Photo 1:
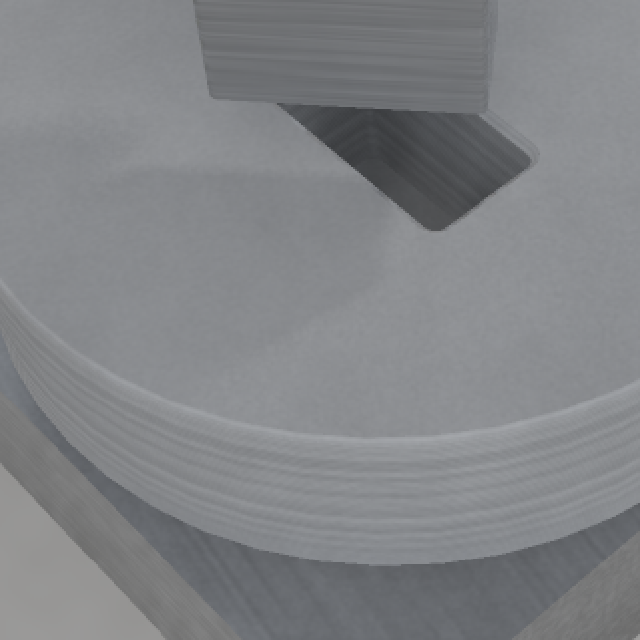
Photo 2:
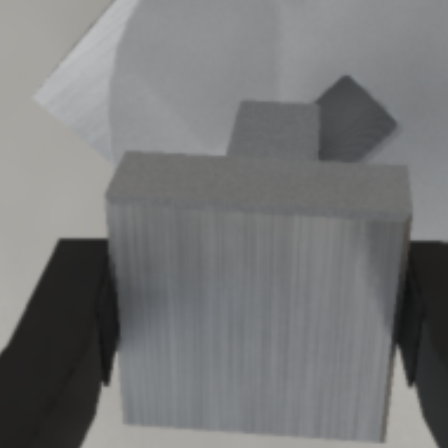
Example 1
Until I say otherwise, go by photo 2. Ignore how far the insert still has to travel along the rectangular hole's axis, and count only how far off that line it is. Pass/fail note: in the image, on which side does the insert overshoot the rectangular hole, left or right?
Left
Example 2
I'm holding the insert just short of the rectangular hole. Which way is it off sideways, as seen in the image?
Left.
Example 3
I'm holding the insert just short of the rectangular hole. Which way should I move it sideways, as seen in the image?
Right.
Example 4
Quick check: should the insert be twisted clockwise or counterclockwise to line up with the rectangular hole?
clockwise
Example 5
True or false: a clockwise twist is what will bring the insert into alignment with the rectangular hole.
True
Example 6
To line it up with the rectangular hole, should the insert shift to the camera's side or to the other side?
the other side
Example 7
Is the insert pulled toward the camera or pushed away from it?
pulled
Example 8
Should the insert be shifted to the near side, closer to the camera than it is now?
No
